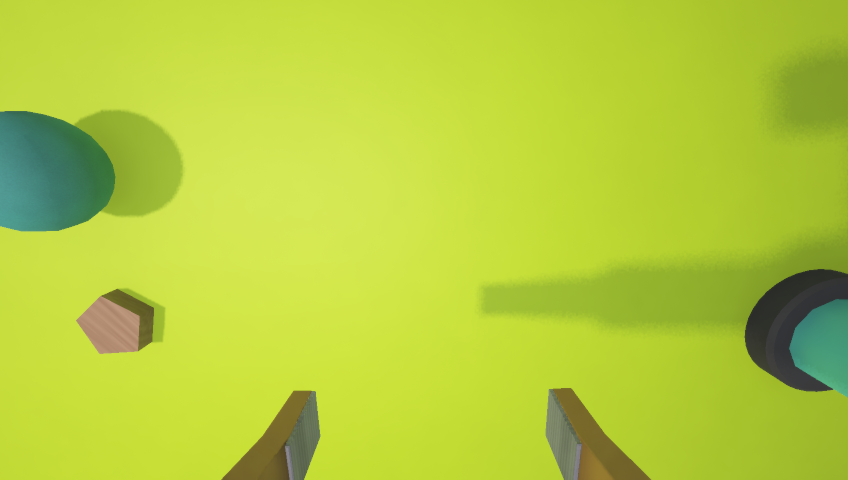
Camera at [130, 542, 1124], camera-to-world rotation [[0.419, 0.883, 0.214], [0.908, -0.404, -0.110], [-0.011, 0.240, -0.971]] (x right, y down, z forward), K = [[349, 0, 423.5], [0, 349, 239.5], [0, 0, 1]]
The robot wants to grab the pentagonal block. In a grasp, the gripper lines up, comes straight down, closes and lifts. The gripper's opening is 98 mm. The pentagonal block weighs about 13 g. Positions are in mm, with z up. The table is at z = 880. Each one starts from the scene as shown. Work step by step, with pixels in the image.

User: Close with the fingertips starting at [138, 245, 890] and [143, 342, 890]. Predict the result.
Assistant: Open fingertips: [71, 334] and [183, 289]
Their height above the table: 10 mm
Way in: clear.
The fingers overlap it by 3 mm from their tips.
Width at the pads: 44 mm
Once gripped, the pads press on it head-on.
Weight: about 13 g
Center of mass: [118, 323], 6 mm horizontally from the middle of where it's gripped
The pads can hold that.
Answer: It's held firmly, and lifts cleanly.

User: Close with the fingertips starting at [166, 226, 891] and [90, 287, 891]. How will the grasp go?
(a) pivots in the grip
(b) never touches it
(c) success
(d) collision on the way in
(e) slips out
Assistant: Open fingertips: [75, 373] and [75, 255]
Their height above the table: 11 mm
Way in: clear.
The fingers overlap it by 3 mm from their tips.
They meet a corner or a slope.
That's too steep for friction to hold.
Answer: e
